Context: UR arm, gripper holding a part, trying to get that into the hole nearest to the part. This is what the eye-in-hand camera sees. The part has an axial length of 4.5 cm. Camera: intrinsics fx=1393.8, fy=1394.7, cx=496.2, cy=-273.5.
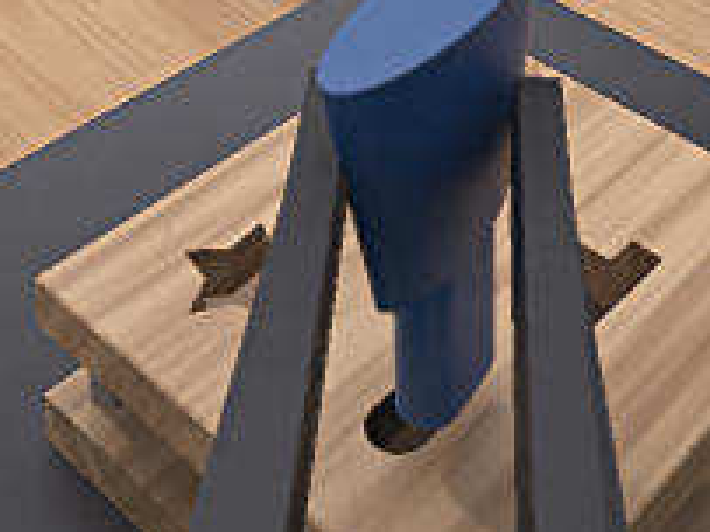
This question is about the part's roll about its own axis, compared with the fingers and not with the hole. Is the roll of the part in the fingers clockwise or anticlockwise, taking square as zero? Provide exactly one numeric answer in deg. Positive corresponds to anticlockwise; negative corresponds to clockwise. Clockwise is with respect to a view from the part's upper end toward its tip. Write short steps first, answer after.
Across its tip, its midline runs from (419, 371) to (473, 394)
Square in the fingers, that would run from (414, 383) to (477, 382)
So it's rolled about 29° clockwise
=> -29
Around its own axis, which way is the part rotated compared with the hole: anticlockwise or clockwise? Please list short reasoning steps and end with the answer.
Across its tip, its midline runs from (419, 371) to (473, 394)
Matched to the hole, that would run from (423, 367) to (469, 398)
So it's rolled about 11° anticlockwise
=> Anticlockwise
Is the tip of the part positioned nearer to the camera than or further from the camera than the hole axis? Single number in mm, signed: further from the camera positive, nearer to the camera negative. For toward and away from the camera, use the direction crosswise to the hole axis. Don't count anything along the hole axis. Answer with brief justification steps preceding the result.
Tip at (446, 382), hole at (420, 405)
Gap along the axis ≈ 4.6 mm
Pushed straight in, it lands at (444, 416)
Its miss has a component of 10.2 px nearer to the camera
Scale that way ≈ 8.07 px/mm
Offset = 10.2 / 8.07 = 1.3 mm
=> -1.3
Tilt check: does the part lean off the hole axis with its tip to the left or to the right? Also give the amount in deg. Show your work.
Tip at (446, 382)
30 mm back along its center line: (443, 133)
If it were straight, that would be at (460, 142)
The difference has a component of 17.5 px to the left
At about 10.65 px/mm, that's 17.5 / 10.65 = 1.6 mm
Its upper end leans asin(1.6 / 30) = 3° that way, so its tip points to the right
=> 3 deg right
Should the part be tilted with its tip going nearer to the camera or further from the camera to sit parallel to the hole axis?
Further
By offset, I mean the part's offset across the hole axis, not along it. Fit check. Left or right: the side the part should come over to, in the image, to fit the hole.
Left
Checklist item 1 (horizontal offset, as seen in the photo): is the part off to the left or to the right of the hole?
Right
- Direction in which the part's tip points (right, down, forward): [0.00, 0.94, 0.34]
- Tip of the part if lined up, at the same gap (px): (421, 371)
